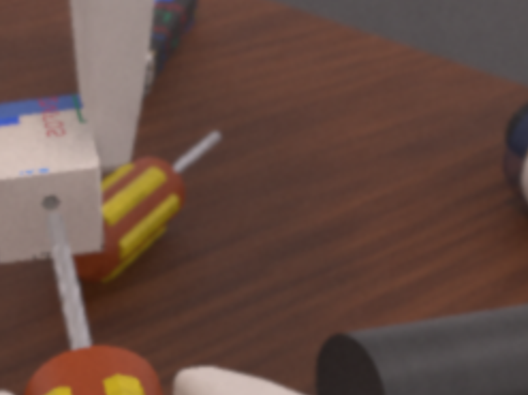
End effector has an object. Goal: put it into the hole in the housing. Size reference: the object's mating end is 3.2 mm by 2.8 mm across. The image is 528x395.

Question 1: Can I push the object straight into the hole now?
Yes. It's lined up and straight, so slide it straight in.
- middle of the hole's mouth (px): (50, 203)
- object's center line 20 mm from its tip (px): (68, 287)
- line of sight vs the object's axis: 35°
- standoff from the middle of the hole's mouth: 5.0 mm
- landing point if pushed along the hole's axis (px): (50, 203)
